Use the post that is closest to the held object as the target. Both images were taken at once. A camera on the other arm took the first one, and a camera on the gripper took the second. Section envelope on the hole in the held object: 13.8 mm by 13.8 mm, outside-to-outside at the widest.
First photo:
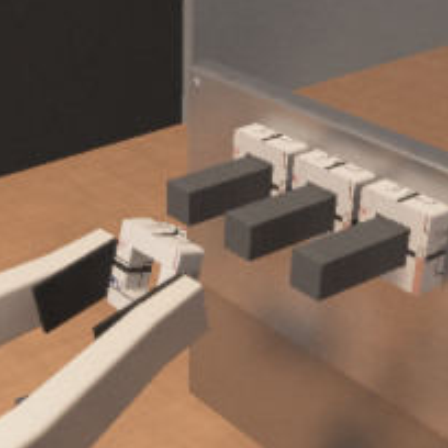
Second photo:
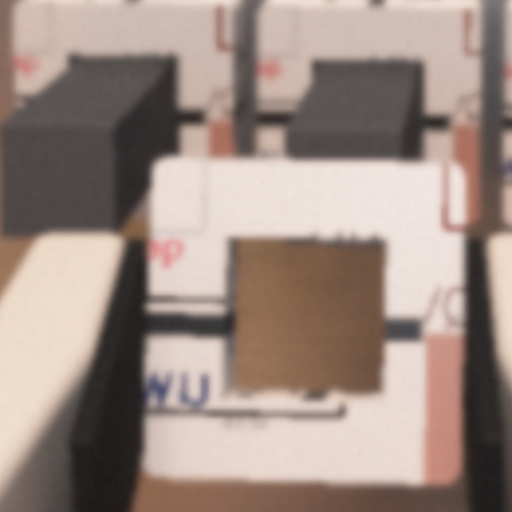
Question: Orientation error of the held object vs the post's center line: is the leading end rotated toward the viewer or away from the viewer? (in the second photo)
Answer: Away
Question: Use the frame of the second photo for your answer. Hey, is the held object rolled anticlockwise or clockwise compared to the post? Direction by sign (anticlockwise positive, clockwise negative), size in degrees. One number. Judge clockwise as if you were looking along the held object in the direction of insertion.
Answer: 0
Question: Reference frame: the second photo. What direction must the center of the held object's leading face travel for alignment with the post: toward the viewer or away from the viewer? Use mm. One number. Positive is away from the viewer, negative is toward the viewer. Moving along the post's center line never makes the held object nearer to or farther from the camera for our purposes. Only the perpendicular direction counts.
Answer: -4
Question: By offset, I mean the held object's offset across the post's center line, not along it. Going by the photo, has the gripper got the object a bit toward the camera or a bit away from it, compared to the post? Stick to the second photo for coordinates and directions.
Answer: A bit away from the camera, 4 mm.
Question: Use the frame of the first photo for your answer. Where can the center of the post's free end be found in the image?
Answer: [237, 237]
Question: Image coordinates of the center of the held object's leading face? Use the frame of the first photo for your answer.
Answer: [166, 275]
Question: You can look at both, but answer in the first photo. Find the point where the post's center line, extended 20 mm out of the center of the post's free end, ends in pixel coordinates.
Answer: [185, 255]
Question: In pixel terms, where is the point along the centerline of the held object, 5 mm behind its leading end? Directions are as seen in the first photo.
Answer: [153, 276]
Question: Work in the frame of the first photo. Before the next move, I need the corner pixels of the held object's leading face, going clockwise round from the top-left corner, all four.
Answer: [148, 217], [206, 250], [185, 335], [130, 298]
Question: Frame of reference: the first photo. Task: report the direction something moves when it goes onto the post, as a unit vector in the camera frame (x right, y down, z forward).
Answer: [0.82, -0.32, 0.47]
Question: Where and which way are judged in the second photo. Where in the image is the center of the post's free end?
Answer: [342, 188]
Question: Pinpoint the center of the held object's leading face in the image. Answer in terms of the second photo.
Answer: [313, 313]
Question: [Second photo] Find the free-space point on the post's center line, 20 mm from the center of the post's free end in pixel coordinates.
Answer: [323, 243]
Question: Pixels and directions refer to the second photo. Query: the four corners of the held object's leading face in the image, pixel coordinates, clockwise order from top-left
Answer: [170, 161], [464, 166], [460, 470], [159, 463]
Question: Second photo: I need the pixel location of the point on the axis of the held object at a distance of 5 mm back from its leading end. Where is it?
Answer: [308, 316]
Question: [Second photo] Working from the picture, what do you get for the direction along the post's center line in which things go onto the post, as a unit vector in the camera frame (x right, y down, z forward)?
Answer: [0.06, -0.14, 0.99]
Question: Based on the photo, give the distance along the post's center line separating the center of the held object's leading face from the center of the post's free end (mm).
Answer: 27
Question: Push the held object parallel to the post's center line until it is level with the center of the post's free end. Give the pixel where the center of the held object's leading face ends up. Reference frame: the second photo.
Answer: [340, 231]
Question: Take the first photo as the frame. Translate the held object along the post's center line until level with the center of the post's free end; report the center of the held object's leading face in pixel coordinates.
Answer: [236, 249]
